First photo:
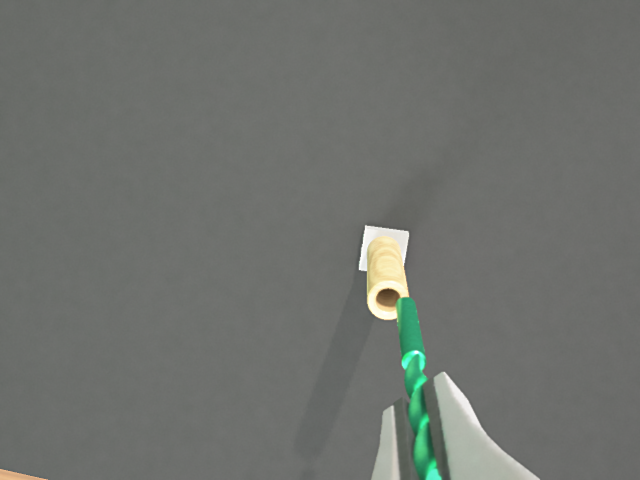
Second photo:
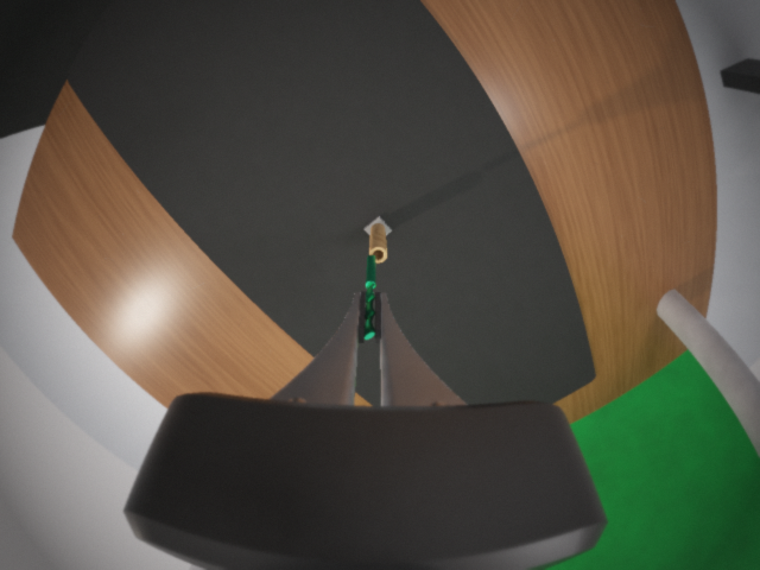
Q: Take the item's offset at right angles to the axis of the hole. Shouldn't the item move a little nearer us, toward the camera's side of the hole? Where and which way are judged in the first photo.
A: No
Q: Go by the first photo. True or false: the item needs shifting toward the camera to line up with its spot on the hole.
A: False
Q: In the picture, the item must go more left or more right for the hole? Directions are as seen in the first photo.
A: More left
